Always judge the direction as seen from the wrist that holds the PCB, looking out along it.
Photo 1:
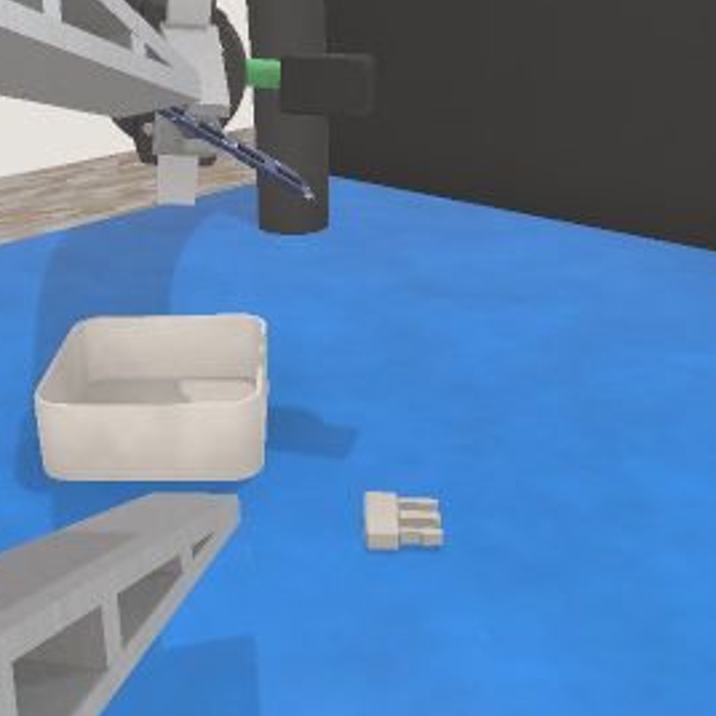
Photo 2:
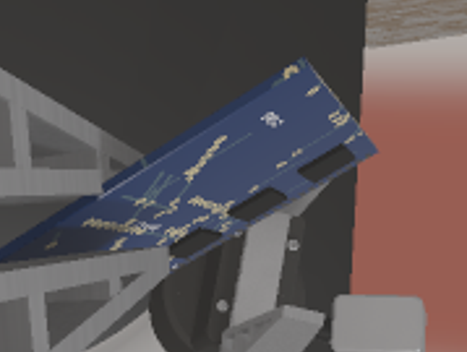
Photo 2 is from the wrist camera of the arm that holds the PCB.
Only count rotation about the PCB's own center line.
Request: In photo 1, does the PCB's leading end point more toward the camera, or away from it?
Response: toward

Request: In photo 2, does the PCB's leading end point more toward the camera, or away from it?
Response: away

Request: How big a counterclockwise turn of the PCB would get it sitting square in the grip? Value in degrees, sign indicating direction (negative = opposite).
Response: -25

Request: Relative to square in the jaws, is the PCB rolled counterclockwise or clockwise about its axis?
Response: counterclockwise
